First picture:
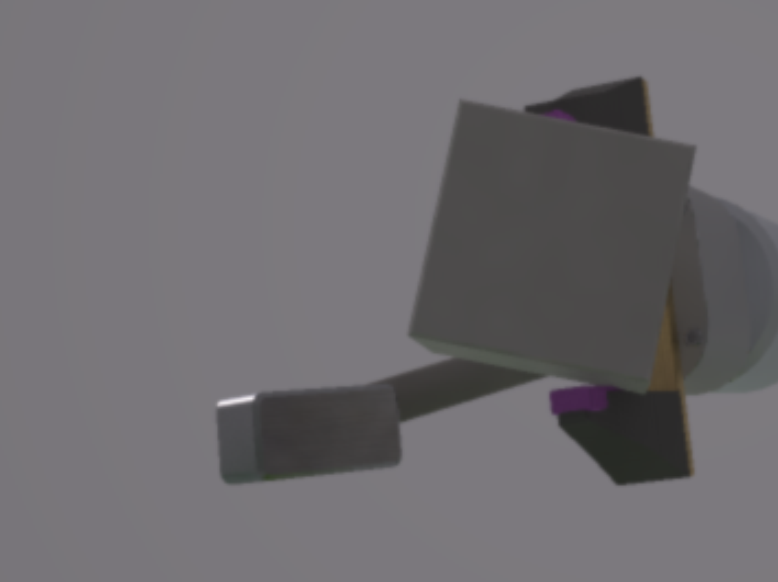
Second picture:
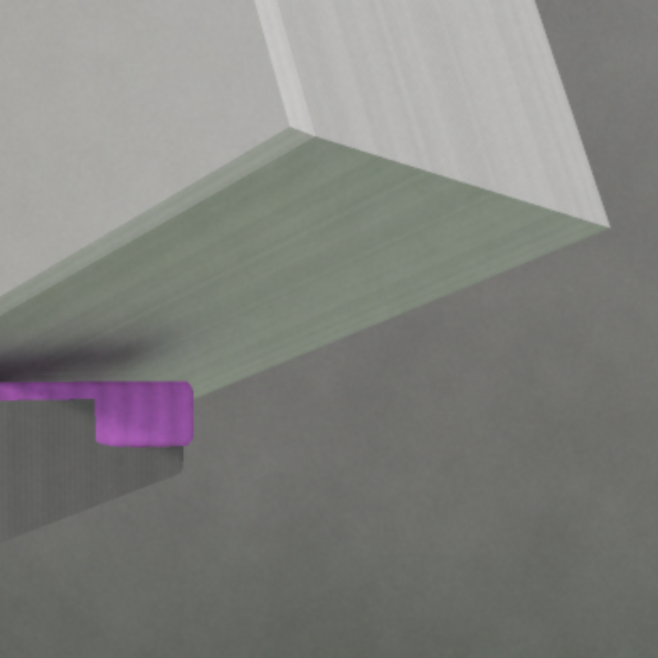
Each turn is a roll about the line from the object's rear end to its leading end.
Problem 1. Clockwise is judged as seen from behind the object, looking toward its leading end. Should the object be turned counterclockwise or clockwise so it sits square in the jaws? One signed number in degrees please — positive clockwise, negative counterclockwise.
18
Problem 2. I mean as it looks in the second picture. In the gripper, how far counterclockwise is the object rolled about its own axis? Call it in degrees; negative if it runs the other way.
18
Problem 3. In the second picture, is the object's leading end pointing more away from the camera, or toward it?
Away
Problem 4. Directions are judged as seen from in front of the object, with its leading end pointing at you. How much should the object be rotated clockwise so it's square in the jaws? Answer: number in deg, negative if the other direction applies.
-18
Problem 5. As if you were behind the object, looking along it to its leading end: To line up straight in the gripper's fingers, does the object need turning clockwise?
Yes
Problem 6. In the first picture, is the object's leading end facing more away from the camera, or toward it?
Toward
